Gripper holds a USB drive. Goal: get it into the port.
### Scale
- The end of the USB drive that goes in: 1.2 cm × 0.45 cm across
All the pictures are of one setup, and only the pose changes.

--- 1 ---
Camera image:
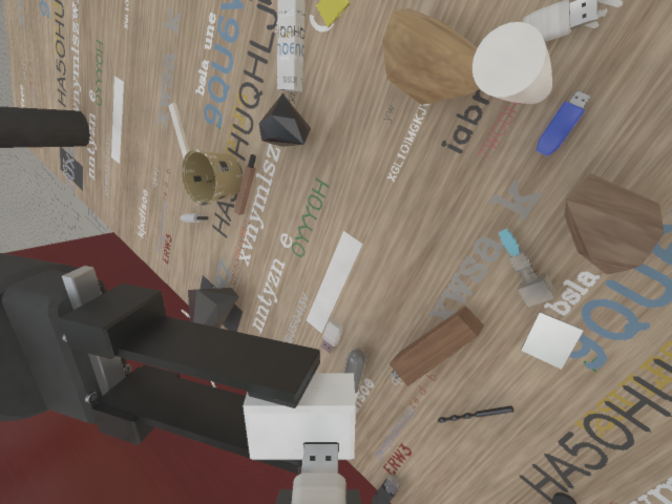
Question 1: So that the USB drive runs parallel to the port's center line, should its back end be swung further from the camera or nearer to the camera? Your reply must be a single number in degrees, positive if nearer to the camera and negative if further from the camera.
0
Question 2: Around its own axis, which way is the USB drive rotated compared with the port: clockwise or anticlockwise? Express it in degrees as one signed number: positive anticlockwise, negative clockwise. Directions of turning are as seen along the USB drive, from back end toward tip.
0
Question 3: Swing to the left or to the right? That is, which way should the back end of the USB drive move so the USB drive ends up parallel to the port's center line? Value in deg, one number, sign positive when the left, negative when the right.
0
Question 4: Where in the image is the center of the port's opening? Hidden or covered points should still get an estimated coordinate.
(321, 447)
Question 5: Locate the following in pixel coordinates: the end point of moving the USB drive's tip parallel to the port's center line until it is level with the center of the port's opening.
(321, 447)

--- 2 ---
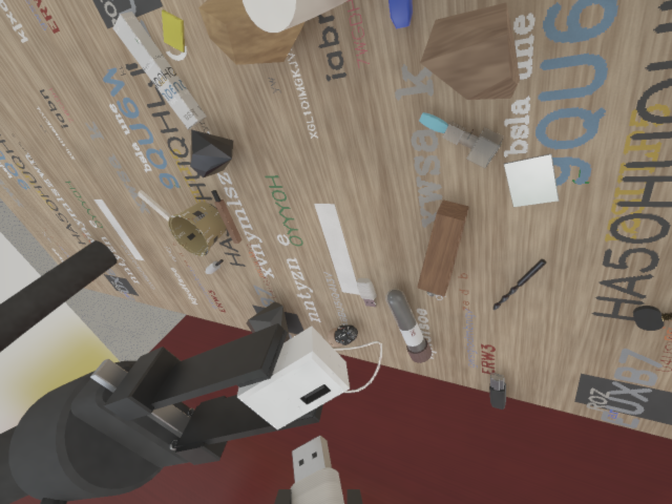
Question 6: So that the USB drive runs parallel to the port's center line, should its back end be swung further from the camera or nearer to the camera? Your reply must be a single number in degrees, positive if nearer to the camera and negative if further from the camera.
4
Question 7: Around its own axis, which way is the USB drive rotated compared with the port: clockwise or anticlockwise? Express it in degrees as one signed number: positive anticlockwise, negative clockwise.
-4
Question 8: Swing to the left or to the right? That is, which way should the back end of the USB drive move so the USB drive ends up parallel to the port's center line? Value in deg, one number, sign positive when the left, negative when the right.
6
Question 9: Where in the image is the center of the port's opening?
(315, 394)
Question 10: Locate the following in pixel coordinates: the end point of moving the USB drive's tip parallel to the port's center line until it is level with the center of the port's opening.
(308, 394)

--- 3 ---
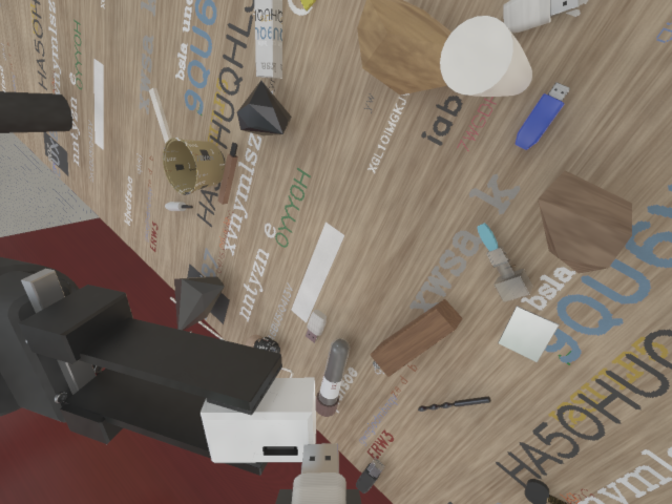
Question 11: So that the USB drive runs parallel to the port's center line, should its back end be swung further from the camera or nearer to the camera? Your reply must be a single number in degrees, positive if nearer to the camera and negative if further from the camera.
-3
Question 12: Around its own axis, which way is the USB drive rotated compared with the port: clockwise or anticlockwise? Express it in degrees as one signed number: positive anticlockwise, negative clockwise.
3
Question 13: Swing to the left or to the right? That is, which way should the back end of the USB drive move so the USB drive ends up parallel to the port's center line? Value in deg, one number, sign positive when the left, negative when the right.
0
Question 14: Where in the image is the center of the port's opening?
(280, 451)
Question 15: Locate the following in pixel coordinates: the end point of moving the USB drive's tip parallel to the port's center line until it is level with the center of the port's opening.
(321, 446)

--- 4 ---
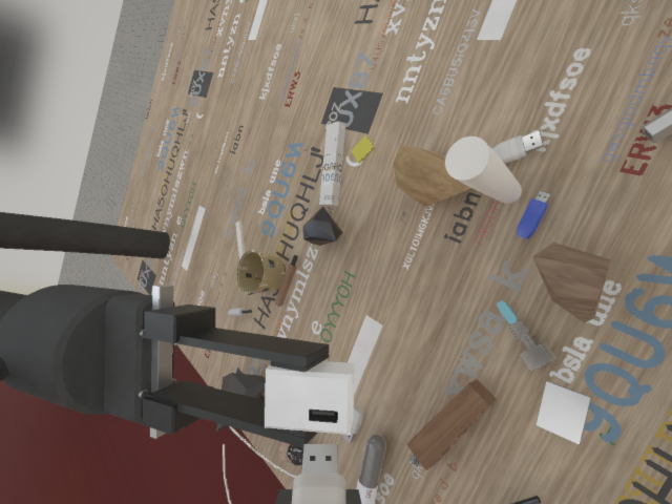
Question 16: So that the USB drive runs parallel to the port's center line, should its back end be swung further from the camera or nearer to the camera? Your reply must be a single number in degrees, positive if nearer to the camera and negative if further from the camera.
21
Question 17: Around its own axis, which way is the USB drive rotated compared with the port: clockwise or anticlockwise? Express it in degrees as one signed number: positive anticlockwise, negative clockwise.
0
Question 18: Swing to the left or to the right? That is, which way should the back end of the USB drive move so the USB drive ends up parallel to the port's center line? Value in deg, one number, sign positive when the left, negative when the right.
12
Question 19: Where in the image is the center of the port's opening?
(323, 416)
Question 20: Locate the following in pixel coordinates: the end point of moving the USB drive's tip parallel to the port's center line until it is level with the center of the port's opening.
(330, 414)

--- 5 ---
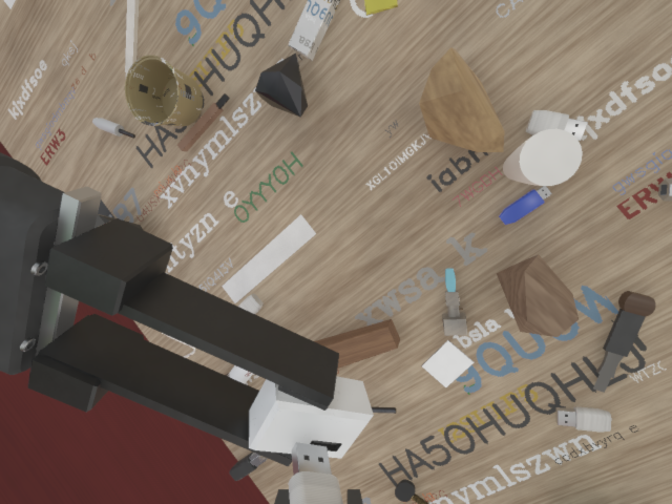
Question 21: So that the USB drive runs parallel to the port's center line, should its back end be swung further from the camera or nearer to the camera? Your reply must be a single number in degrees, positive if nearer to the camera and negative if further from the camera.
-7
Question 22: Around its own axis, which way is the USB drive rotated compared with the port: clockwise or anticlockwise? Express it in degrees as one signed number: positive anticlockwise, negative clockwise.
0
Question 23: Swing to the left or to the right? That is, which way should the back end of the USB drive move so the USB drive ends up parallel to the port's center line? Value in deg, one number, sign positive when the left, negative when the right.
1
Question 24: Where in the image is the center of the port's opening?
(324, 446)
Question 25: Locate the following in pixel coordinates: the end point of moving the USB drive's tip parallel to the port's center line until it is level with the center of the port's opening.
(307, 440)

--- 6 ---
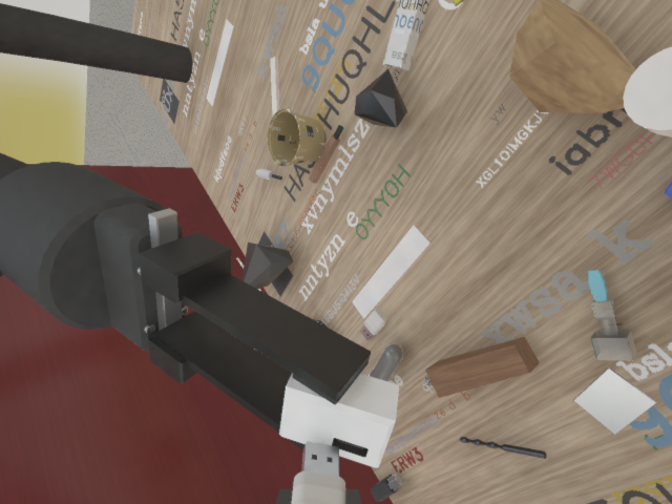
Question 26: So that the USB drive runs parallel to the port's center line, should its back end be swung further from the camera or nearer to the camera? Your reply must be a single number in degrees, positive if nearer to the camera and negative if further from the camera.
-5
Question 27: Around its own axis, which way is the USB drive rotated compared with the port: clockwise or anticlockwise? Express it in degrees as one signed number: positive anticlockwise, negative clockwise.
-4
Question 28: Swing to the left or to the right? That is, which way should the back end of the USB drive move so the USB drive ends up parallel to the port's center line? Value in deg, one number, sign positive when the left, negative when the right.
13
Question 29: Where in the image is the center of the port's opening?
(349, 447)
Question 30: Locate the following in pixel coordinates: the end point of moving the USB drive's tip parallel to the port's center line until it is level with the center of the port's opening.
(322, 443)

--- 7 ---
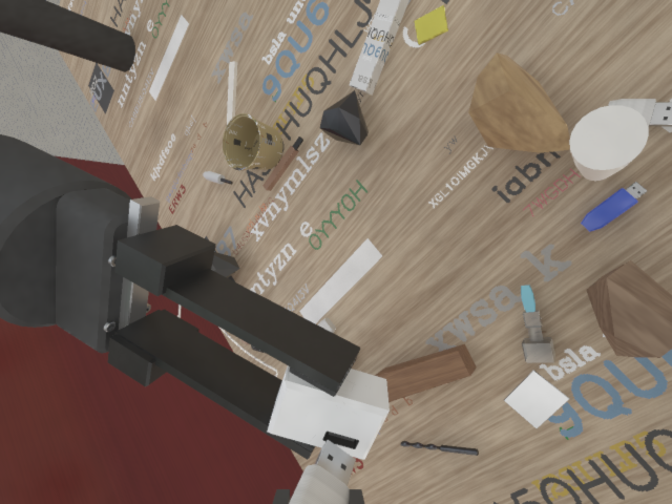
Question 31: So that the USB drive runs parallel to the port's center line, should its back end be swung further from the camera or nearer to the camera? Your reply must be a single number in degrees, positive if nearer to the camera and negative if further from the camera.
-4
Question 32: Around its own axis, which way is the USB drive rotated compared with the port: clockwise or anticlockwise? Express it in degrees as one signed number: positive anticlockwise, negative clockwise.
-9
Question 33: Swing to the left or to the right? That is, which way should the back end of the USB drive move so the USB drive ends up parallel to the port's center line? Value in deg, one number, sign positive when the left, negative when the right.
-15
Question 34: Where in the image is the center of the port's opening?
(340, 440)
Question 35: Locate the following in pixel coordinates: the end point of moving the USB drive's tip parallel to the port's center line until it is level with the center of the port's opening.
(339, 443)
